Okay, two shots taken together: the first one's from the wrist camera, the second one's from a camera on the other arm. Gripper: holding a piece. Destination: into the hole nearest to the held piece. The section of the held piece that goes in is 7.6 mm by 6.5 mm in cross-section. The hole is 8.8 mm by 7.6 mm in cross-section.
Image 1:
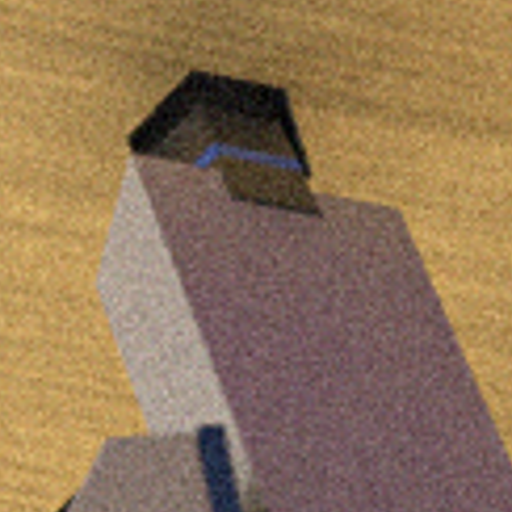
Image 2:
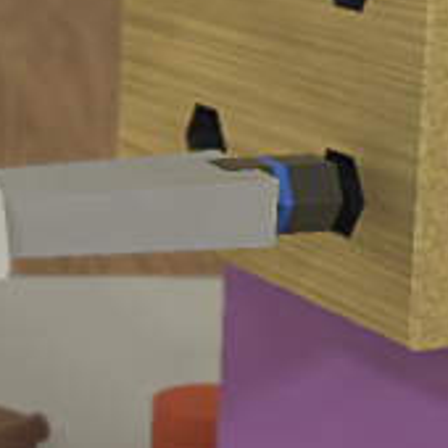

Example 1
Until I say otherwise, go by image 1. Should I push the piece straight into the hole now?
Yes. It's lined up and straight, so push it straight in.

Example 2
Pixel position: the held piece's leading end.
x=218, y=175

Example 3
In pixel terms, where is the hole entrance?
x=219, y=156

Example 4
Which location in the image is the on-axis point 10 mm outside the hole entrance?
x=245, y=235

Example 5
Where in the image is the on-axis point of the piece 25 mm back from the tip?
x=319, y=425

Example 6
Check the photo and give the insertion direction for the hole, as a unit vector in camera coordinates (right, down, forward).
[-0.02, -0.24, 0.97]

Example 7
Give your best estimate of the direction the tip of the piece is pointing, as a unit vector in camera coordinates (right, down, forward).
[-0.06, -0.26, 0.96]

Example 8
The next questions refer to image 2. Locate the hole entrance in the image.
x=338, y=193

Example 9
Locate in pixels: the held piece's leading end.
x=323, y=192

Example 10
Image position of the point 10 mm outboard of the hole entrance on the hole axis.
x=245, y=201

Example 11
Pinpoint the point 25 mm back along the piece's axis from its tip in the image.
x=76, y=208

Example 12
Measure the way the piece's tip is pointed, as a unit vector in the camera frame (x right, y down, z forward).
[0.91, -0.06, 0.40]

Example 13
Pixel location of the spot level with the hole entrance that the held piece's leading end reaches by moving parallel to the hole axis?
x=339, y=190

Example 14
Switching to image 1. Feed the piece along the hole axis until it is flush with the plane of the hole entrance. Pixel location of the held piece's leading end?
x=214, y=161

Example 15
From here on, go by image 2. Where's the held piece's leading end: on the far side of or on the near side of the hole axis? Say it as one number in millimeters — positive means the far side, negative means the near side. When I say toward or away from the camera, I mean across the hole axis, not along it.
0
